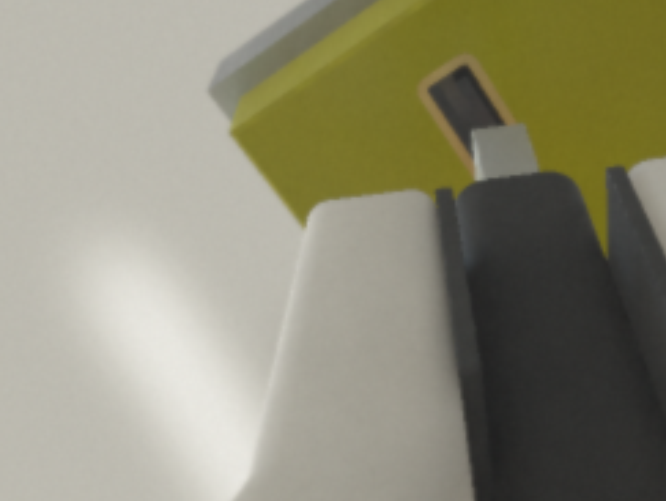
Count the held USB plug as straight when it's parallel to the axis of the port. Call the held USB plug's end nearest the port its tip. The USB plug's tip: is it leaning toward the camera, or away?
toward
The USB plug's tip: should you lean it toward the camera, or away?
away
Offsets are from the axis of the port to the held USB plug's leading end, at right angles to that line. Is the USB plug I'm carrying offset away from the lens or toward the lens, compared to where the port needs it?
It's offset toward the lens.
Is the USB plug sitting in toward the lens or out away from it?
in
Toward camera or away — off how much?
0.7 mm toward the camera.
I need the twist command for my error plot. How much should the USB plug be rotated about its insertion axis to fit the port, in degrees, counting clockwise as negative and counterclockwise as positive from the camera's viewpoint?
26.7°
